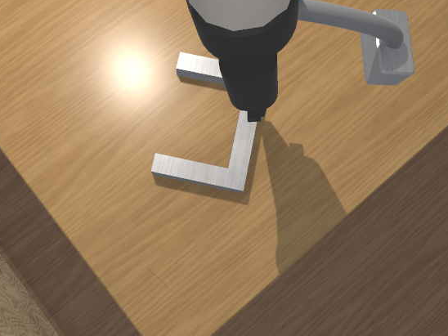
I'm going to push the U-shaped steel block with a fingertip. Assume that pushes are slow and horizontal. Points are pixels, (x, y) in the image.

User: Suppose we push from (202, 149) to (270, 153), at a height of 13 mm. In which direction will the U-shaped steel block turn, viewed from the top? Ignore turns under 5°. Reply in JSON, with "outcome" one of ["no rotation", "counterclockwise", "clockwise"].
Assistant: {"outcome": "counterclockwise"}
